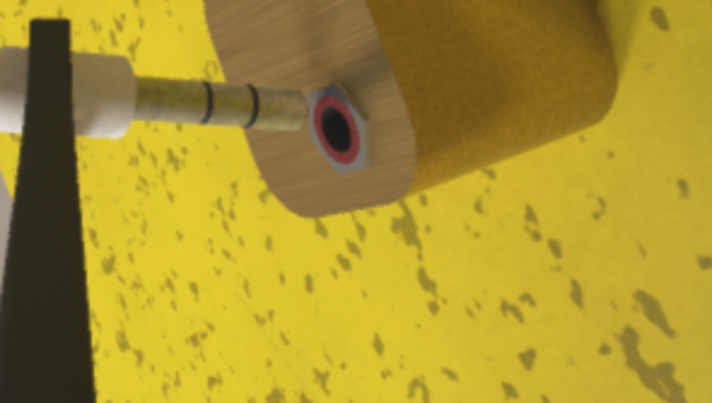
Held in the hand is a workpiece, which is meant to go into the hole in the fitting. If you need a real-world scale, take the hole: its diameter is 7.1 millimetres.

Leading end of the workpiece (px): (299, 109)
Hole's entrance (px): (336, 129)
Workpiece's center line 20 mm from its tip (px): (181, 101)
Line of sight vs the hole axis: 56 deg
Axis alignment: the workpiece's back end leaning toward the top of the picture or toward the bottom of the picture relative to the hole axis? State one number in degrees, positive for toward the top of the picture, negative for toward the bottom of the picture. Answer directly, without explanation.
18
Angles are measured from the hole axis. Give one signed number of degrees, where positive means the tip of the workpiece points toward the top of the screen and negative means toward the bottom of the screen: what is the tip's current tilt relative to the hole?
-18
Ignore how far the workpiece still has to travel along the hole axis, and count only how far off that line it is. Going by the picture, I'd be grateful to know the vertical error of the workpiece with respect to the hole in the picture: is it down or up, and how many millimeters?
Up, 4.5 mm
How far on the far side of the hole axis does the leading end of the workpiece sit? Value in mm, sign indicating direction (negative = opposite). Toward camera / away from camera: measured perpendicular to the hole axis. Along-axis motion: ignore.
2.5
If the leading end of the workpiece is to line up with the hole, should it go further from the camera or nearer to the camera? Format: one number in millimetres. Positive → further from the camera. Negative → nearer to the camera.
-2.5
